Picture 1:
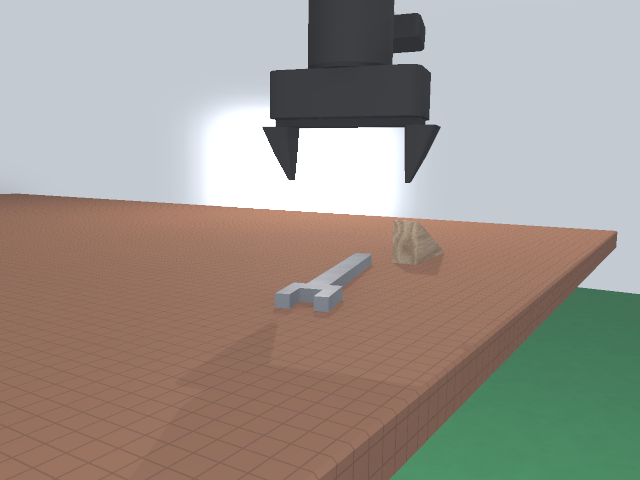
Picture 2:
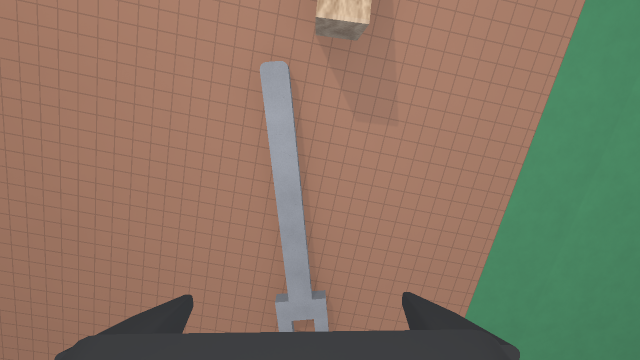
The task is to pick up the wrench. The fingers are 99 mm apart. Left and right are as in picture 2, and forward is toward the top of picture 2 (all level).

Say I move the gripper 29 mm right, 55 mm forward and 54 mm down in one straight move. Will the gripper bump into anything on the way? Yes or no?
No

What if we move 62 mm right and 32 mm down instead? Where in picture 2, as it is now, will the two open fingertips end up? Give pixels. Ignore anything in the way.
[323, 263] and [493, 261]

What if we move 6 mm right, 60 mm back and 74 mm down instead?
[246, 306] and [377, 304]

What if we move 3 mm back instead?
[193, 305] and [401, 303]
